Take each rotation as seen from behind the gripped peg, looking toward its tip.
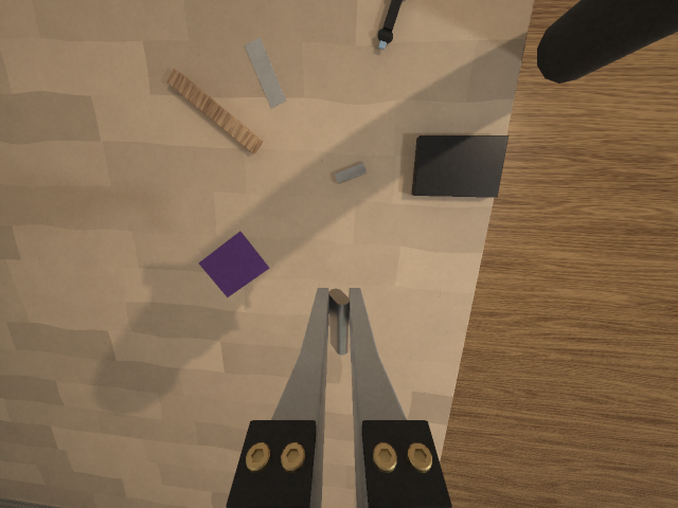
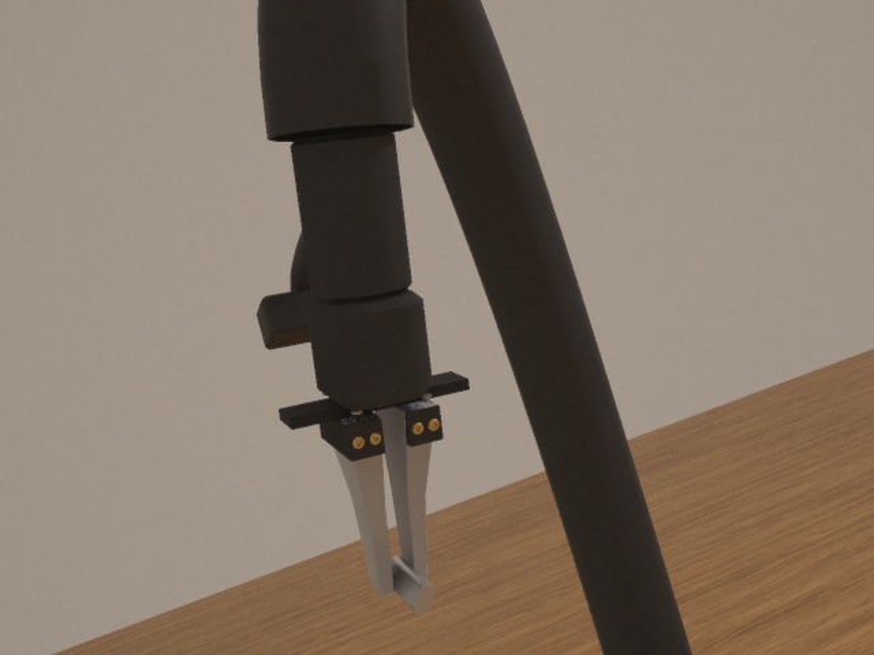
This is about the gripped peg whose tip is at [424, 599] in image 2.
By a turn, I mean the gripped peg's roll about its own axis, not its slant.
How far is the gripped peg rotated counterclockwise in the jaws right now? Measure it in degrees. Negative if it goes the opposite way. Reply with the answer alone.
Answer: 31
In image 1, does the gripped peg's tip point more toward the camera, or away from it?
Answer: Away
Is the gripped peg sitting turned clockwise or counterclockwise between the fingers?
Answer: Counterclockwise
